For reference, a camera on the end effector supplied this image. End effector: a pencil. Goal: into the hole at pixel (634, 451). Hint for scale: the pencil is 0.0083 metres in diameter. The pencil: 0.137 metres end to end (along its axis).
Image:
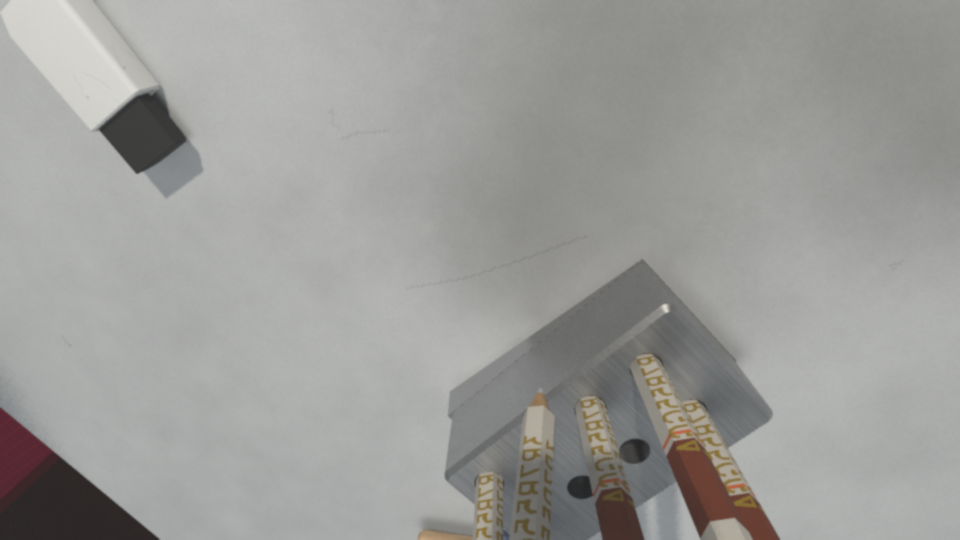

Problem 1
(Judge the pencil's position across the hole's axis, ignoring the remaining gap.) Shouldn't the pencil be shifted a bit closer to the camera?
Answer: No
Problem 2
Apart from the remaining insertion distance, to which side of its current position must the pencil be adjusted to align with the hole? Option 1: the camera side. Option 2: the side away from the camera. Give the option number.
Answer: 2
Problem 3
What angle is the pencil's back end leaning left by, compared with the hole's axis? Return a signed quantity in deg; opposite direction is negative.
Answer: 7
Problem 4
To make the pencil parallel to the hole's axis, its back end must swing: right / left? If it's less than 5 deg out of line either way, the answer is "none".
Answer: right
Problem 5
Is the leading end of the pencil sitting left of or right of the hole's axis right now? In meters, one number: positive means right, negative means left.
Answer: -0.022
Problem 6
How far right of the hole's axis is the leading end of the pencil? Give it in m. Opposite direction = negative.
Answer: -0.022
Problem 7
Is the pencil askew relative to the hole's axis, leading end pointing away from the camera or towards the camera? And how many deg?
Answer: towards, 3 deg
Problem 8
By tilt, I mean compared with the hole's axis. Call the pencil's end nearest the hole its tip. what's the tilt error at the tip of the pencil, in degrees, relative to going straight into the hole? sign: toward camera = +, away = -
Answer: +3°
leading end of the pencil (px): (540, 389)
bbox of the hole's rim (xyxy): [618, 438, 650, 463]
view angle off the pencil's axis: 38 deg
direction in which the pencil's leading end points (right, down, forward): [0.16, -0.43, 0.89]
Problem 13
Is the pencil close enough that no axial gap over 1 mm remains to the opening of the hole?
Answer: yes
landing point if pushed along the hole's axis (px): (540, 388)
